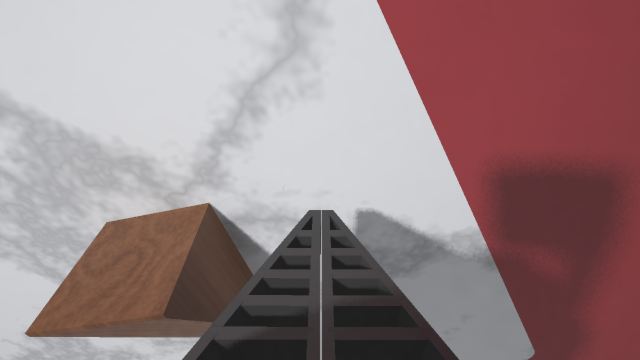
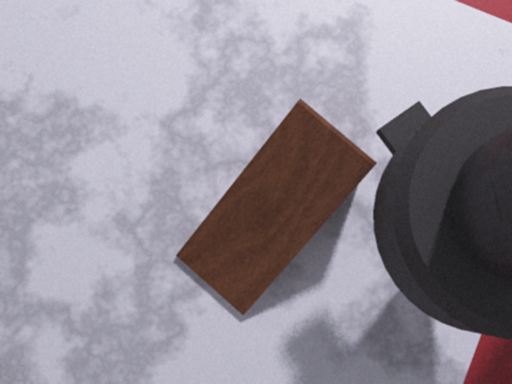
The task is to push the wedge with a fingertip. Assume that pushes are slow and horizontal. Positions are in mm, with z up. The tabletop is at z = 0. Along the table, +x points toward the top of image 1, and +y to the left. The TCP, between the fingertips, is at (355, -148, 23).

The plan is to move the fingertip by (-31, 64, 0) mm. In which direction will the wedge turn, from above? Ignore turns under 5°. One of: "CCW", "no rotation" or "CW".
CCW

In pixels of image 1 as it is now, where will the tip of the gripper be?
(146, 287)

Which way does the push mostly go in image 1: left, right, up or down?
left

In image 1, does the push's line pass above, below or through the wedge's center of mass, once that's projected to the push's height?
Above it
